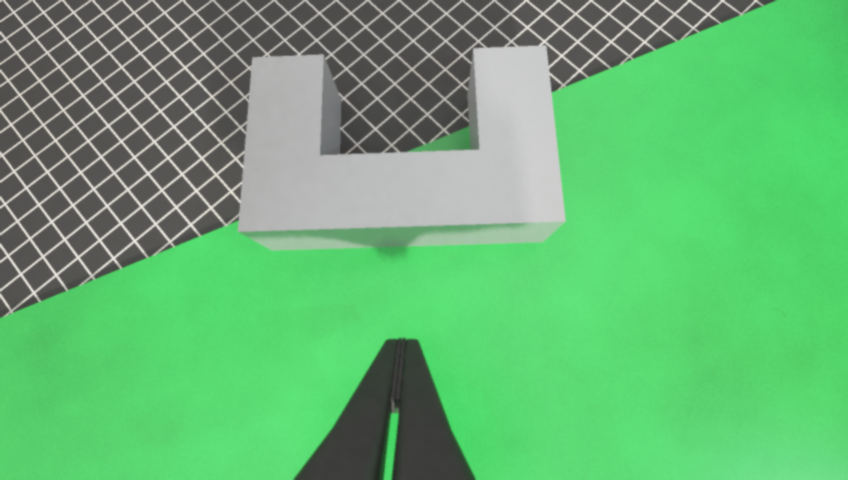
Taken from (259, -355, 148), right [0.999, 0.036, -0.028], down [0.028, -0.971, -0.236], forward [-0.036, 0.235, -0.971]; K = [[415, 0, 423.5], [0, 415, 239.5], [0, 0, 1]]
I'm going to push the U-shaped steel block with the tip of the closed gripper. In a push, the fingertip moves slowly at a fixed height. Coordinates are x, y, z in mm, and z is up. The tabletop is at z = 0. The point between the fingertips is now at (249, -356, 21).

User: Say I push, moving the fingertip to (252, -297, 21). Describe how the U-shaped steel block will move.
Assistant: It slides, and turns counterclockwise by about 10° (seen from above).
